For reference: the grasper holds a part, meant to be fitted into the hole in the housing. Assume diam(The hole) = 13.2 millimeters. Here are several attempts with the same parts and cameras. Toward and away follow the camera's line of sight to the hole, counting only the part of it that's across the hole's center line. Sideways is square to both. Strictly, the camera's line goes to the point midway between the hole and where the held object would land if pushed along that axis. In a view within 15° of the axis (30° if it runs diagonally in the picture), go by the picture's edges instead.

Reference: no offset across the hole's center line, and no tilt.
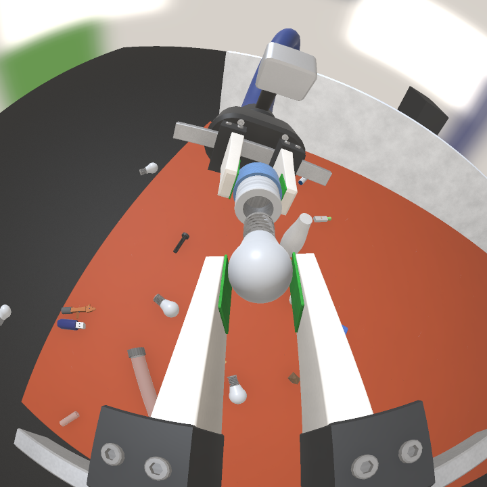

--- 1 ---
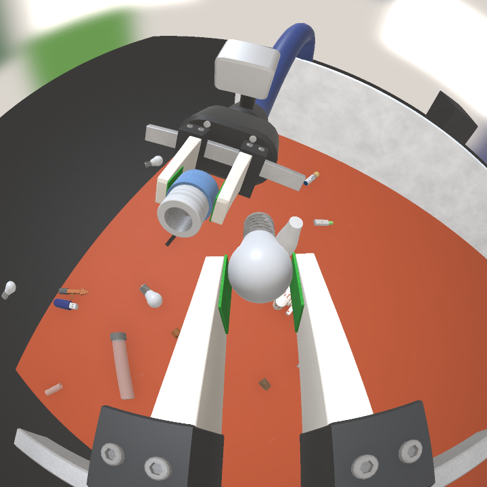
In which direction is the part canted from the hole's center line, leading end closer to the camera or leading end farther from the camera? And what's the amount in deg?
4° farther

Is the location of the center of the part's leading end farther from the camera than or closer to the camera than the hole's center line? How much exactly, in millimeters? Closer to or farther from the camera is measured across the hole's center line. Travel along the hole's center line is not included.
15 mm closer

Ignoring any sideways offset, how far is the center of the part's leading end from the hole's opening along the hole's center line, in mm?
1 mm

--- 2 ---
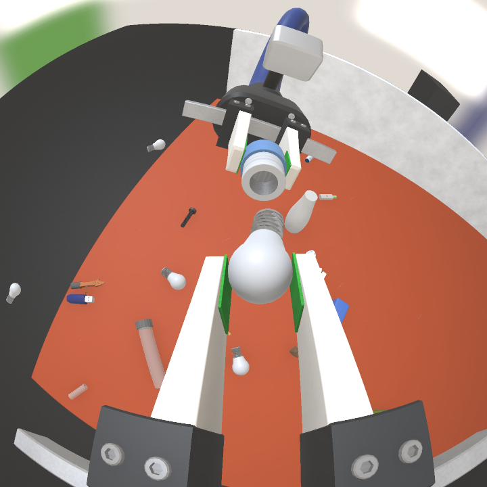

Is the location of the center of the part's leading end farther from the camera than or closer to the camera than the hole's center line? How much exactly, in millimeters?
2 mm farther

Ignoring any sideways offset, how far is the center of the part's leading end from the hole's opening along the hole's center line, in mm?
24 mm

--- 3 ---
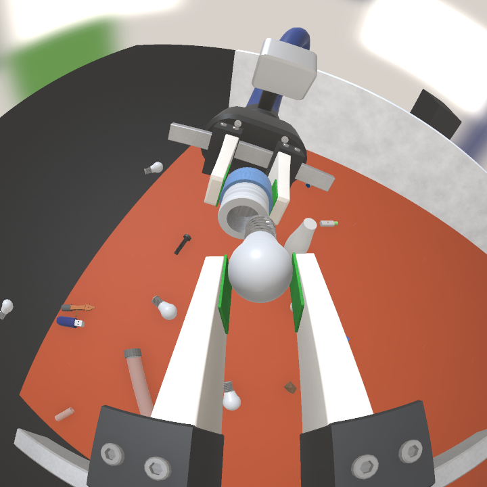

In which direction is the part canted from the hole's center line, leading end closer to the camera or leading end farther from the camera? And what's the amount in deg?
4° farther

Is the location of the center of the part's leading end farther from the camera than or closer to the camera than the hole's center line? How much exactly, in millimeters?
2 mm farther

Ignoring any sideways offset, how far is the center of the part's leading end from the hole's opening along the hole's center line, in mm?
1 mm

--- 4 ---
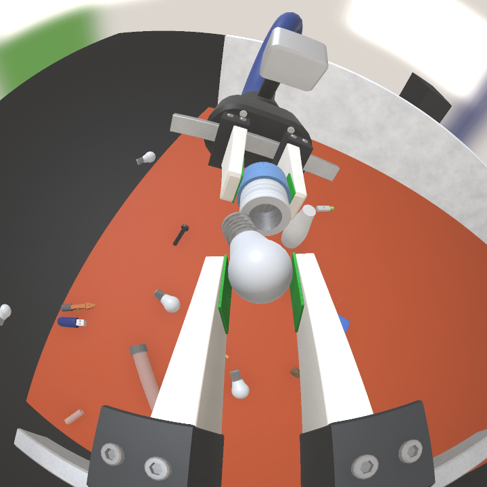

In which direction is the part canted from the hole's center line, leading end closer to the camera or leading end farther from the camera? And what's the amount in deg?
1° farther

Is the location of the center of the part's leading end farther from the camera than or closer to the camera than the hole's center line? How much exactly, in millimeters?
1 mm farther

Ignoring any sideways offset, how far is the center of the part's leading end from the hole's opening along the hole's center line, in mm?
3 mm

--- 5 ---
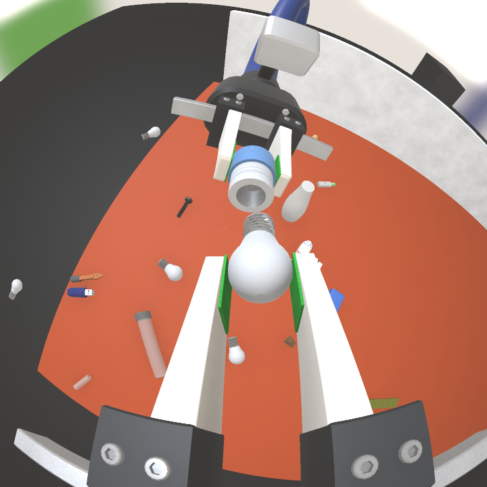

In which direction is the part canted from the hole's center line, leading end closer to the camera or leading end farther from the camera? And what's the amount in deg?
11° farther

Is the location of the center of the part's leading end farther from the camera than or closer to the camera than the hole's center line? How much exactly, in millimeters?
0 mm

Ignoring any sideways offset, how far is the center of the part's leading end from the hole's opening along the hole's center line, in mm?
17 mm

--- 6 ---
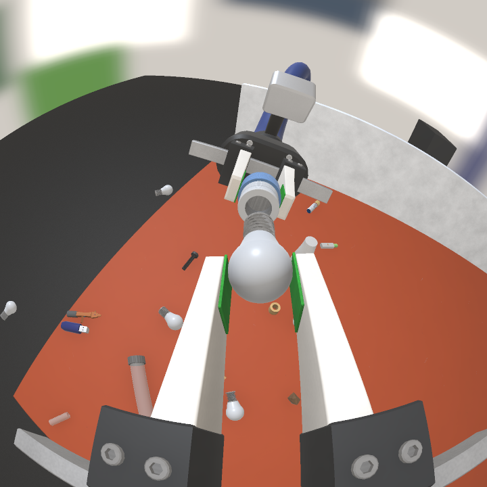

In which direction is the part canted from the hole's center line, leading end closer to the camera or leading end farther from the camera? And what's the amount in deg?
8° closer

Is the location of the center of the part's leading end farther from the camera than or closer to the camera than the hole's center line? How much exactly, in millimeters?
3 mm closer

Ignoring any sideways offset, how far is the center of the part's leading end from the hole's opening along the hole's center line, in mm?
23 mm

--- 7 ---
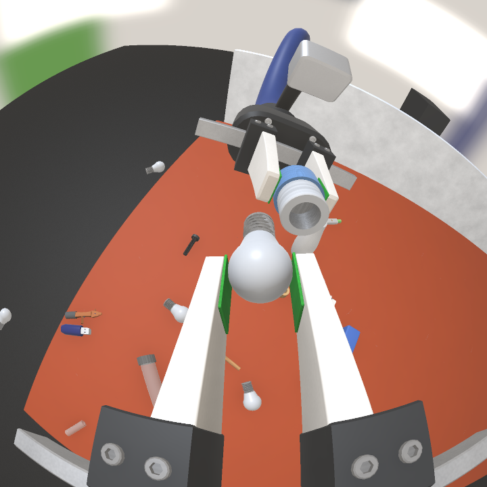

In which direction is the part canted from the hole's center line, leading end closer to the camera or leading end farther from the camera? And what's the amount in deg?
0°

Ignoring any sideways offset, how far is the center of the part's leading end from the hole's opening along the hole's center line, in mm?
3 mm
